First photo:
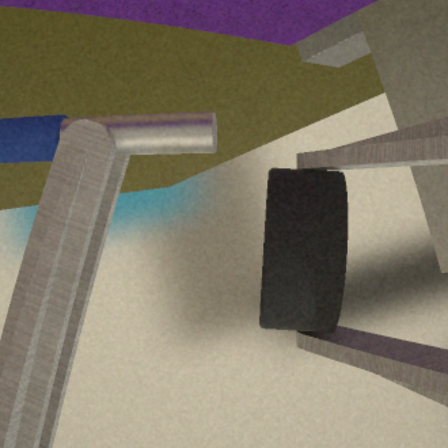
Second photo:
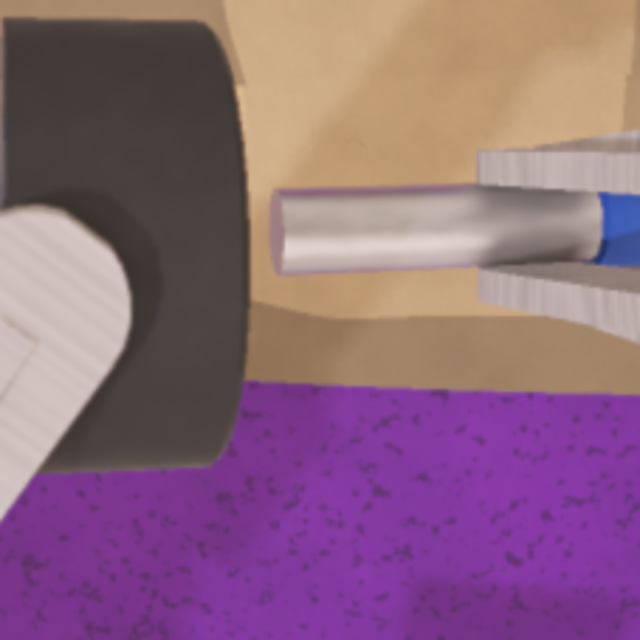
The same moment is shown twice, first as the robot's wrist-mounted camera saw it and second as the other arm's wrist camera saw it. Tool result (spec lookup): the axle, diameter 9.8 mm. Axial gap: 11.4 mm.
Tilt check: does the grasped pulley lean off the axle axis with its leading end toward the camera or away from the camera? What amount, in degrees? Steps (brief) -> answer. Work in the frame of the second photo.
If it were straight, the grasped pulley would be seen about 83° from end-on
It's seen about 80° from end-on
Its back end leans 83 - 80 = 3° toward the camera, so its leading end points away from the camera
Final answer: away, 3°
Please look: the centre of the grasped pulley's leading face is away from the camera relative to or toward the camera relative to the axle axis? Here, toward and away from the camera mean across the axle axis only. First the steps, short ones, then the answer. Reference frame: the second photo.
The second photo: leading end at (204, 243), axle at (276, 231)
The first photo: leading end at (264, 248), axle at (214, 132)
Let g be the gap along the axis, d the offset away from the second photo's camera, and s the offset downward in the second photo
s ≈ 1.0 mm
In the second photo it looks 6.3 mm out along the axis: 0.98 g + 0.18 d = 6.3
In the first photo it looks 28.0 mm across the axis (down is positive): -1.0 d + 0.03 s = 28.0
Solving: g = 11.6 mm, d = -28.0 mm
Final answer: toward
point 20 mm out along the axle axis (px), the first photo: (299, 130)
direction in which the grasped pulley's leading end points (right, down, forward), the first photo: [-0.99, -0.05, 0.10]
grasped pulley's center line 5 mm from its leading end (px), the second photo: (147, 244)
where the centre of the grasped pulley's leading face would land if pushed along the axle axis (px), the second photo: (331, 239)
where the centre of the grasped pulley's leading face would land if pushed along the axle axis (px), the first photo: (217, 248)
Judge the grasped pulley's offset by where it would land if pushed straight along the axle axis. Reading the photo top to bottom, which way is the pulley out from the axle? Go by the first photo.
Toward the bottom
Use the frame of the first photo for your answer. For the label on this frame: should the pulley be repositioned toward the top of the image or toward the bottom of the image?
Top
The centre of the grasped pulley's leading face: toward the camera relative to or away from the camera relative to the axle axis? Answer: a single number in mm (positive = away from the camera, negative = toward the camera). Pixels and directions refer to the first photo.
+2.7
